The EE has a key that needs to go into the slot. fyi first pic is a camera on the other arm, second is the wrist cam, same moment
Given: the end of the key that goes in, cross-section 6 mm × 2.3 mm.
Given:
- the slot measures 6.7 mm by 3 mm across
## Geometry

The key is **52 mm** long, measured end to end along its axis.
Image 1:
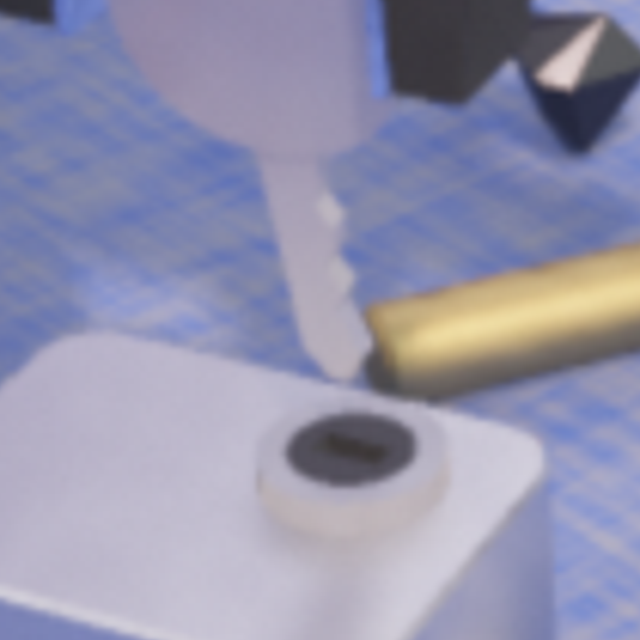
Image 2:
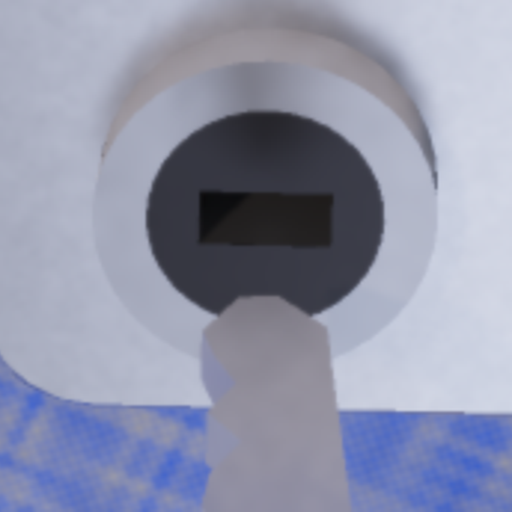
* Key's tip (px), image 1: (346, 372)
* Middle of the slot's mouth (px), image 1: (351, 449)
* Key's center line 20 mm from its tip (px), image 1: (301, 184)
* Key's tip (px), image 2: (258, 319)
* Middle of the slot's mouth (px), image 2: (265, 218)
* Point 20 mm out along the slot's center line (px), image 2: (241, 492)
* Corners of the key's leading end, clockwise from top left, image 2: (239, 296), (278, 296), (276, 342), (238, 343)
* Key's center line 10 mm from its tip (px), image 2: (266, 438)
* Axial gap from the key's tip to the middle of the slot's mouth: 8.0 mm
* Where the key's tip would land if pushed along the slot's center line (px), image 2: (266, 222)
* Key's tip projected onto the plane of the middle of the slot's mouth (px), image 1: (352, 447)
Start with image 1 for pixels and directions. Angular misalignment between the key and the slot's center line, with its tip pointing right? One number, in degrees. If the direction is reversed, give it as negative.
8
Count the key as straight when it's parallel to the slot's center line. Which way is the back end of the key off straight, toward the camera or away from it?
Toward the camera, by 3°.
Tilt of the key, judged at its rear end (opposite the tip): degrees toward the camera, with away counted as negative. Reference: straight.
3°
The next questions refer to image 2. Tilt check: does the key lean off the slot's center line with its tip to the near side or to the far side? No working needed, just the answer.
Far side
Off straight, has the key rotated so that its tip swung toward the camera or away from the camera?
Away from the camera
